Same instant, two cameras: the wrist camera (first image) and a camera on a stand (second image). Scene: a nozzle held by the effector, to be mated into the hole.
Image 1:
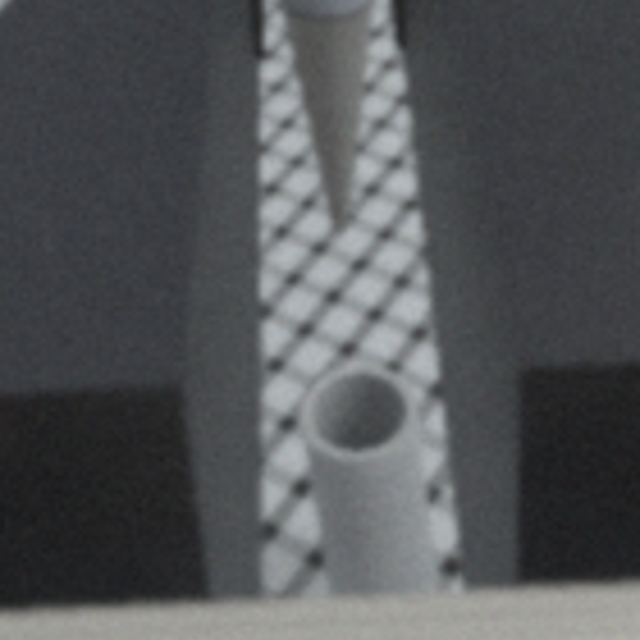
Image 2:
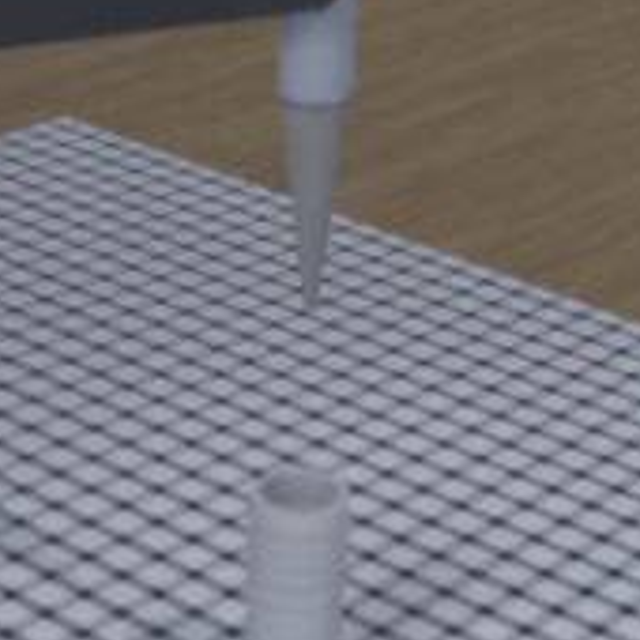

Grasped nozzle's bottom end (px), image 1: (340, 226)
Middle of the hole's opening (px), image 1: (358, 411)
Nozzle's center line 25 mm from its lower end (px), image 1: (329, 40)
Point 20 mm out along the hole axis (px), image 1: (340, 284)
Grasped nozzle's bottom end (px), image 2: (310, 305)
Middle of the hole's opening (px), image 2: (300, 490)
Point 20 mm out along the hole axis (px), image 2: (307, 358)
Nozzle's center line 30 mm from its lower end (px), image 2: (314, 101)
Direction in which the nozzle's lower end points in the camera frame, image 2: [-0.04, 0.96, 0.29]
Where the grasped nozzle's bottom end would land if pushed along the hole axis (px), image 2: (300, 493)
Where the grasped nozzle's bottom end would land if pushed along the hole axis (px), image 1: (366, 409)

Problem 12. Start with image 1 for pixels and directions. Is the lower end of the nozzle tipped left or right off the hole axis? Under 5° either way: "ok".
ok

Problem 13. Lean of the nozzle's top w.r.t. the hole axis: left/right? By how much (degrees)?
Right, 3°

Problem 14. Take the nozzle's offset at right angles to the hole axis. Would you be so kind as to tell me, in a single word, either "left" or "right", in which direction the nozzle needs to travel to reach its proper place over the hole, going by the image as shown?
left

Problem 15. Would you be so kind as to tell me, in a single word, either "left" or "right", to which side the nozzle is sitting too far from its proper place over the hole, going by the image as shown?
right

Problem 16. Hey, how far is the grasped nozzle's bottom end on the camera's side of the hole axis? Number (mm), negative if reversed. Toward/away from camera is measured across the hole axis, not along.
0.0

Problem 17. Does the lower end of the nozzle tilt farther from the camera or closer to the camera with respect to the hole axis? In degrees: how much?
Farther, 1°

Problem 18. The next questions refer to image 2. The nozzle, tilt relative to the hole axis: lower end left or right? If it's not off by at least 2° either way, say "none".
none
